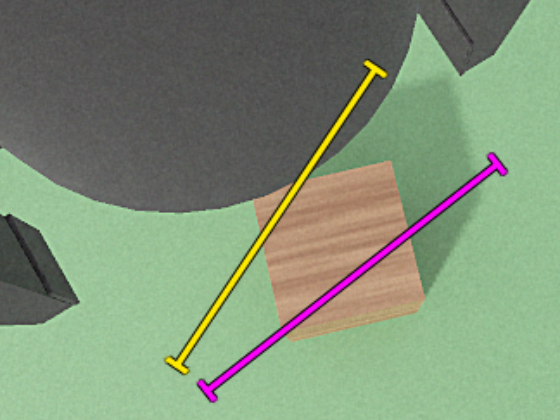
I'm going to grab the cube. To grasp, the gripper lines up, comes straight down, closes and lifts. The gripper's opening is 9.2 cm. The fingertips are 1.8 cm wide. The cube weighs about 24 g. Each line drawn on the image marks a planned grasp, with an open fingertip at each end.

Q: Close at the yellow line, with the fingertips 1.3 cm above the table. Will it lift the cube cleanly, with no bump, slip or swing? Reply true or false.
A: false
